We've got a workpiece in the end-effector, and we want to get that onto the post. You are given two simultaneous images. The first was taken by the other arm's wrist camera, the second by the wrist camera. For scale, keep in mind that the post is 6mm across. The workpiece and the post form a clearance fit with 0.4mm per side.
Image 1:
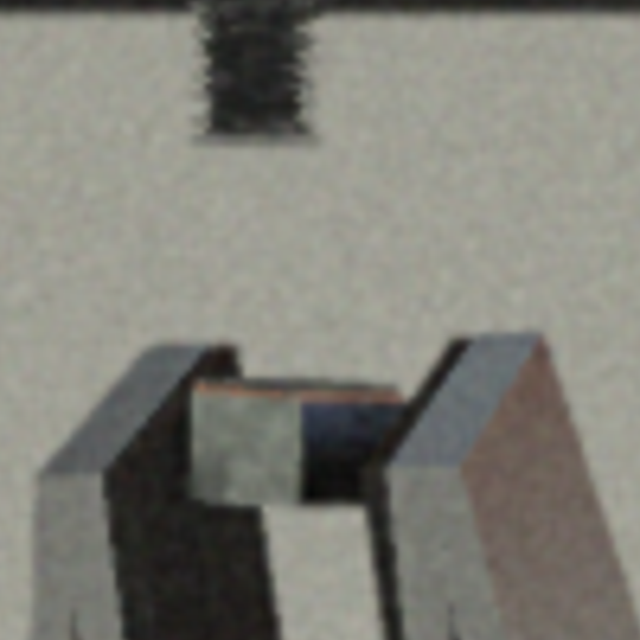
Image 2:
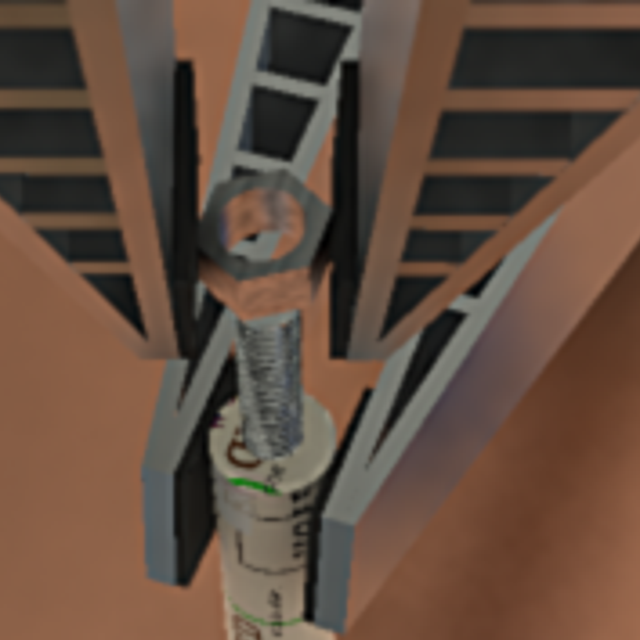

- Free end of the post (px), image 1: (256, 146)
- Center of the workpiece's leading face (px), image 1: (300, 384)
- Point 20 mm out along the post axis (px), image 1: (256, 604)
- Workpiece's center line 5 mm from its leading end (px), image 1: (295, 494)
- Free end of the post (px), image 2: (266, 299)
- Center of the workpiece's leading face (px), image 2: (266, 267)
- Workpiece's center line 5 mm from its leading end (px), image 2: (261, 225)
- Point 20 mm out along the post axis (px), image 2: (259, 128)
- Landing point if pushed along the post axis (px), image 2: (270, 349)
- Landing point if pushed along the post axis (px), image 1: (300, 150)
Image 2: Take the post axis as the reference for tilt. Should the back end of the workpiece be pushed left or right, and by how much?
Right, 2.9°
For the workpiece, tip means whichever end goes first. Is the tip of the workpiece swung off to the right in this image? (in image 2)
Yes.
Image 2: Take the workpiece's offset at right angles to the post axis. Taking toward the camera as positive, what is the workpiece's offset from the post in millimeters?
5.2 mm
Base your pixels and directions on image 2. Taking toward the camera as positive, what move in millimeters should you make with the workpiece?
-5.2 mm
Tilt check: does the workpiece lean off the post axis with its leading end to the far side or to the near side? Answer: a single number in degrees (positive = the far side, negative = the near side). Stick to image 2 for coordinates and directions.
1.2
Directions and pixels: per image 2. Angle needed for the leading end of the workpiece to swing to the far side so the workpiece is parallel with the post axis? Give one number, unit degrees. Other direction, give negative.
-1.2
